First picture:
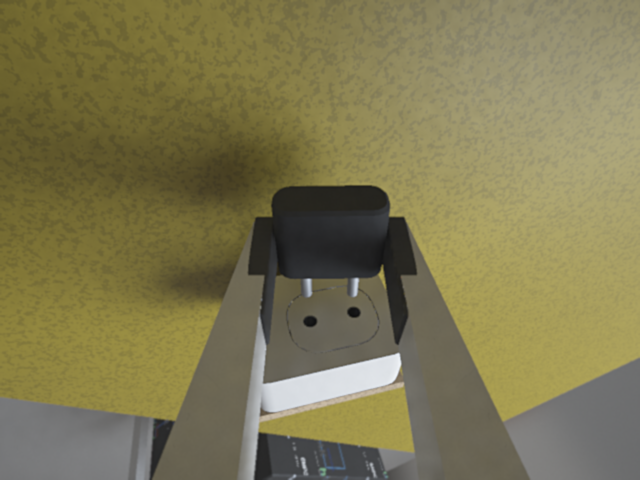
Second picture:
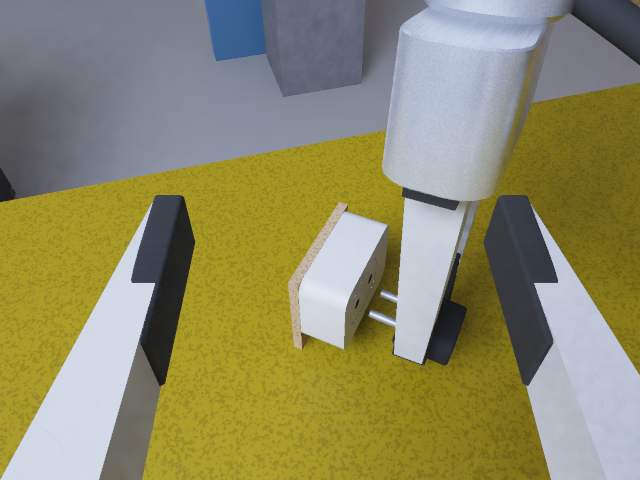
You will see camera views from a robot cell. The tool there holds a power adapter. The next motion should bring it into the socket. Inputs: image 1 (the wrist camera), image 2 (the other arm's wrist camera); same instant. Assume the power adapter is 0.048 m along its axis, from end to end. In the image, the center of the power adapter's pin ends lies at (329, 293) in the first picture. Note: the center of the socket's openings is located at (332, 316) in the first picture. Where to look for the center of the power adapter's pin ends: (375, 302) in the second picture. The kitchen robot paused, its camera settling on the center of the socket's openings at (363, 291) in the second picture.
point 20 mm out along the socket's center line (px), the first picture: (333, 286)
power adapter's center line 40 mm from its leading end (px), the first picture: (330, 217)
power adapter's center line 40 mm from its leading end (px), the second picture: (443, 330)
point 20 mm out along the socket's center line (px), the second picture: (397, 303)
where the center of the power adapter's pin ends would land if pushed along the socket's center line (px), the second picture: (363, 297)
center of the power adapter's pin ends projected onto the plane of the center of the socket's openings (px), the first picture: (328, 304)
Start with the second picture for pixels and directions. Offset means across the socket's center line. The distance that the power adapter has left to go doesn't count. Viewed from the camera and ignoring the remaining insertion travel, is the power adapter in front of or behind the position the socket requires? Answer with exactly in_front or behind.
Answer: behind
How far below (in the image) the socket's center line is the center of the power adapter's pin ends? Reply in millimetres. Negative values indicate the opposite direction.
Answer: 3.8
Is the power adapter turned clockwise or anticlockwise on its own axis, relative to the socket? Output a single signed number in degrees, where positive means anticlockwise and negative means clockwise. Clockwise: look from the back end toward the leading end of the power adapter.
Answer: -13
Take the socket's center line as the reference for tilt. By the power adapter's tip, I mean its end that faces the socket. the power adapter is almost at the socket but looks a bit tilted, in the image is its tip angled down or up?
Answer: its tip is angled up.
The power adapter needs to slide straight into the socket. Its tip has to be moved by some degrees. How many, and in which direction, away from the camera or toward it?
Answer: 3 degrees, away from the camera.
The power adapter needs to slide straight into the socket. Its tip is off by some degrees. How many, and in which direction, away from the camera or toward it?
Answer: 3 degrees, toward the camera.
